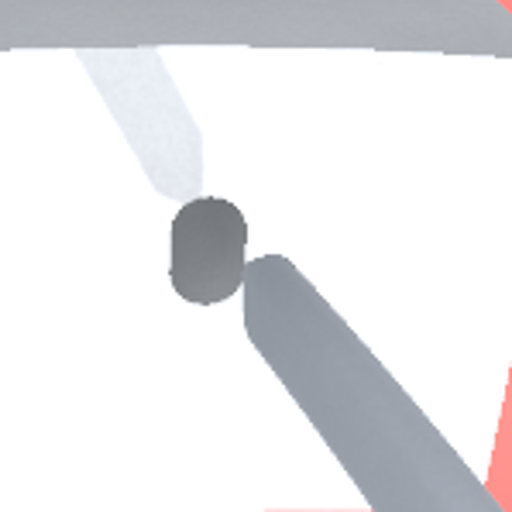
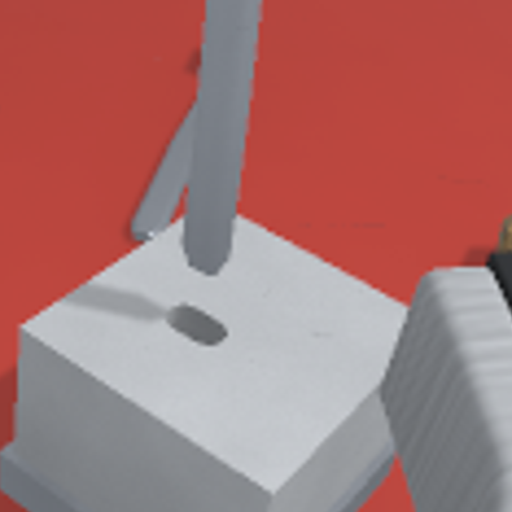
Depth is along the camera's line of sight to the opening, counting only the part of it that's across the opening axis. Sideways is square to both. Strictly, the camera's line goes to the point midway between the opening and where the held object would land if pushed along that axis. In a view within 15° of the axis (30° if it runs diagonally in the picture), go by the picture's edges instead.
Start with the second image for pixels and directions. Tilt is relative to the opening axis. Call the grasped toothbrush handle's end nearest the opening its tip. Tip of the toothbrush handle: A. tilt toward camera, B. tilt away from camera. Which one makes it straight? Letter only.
B
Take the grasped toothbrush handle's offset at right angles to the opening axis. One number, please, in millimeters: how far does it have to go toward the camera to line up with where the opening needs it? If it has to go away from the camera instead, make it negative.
+3 mm
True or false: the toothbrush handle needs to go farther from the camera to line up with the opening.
False
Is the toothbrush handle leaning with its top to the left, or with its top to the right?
Top to the left
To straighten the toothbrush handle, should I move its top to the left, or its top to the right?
Top to the right
